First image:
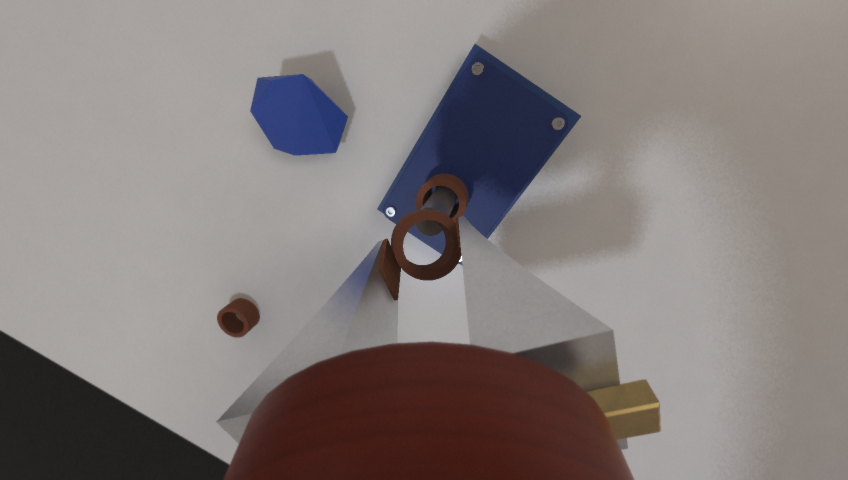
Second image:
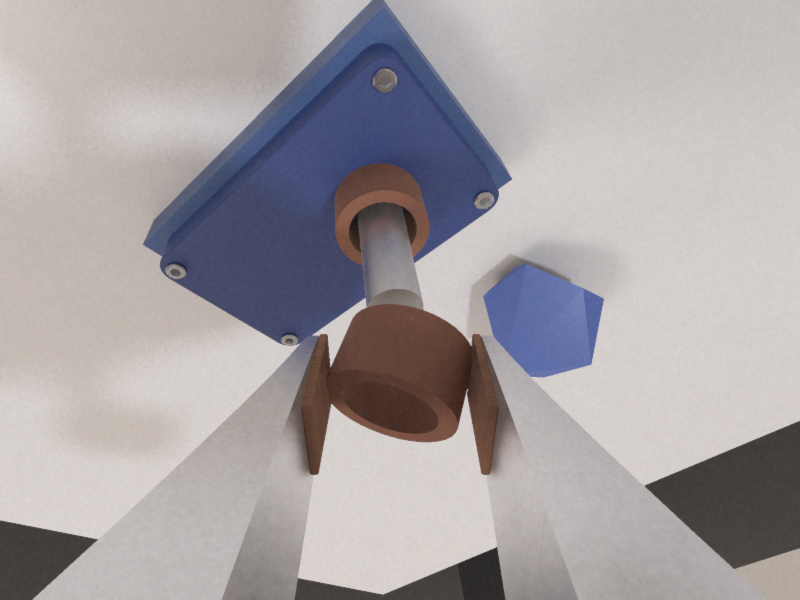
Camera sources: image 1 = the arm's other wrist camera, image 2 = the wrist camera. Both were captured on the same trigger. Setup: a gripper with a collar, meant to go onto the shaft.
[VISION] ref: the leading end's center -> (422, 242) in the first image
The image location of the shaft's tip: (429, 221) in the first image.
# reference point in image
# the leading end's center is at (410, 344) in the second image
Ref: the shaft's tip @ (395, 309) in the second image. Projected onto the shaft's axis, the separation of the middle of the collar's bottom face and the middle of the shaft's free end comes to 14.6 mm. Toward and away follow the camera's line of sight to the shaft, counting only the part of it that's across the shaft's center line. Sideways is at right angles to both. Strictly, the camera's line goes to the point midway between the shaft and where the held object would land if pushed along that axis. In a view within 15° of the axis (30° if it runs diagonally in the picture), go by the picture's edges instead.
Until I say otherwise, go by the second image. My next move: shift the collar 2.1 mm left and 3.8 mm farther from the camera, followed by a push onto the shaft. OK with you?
No. Tilt the collar's back end 24° right and 6° closer to the camera, pivoting on its leading end. Then make that move, and guide it straight on.
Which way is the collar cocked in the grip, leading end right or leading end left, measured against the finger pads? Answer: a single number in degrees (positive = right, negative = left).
17
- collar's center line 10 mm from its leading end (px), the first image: (426, 244)
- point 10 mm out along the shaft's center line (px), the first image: (425, 228)
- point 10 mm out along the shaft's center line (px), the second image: (400, 341)
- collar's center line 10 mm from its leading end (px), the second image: (397, 385)
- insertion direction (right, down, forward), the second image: [-0.12, -0.68, 0.72]
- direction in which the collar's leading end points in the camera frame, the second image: [0.29, -0.75, 0.59]
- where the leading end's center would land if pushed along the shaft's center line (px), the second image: (402, 296)
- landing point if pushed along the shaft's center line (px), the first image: (429, 230)
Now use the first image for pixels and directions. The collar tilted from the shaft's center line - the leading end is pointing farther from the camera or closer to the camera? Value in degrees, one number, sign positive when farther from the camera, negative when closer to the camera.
23
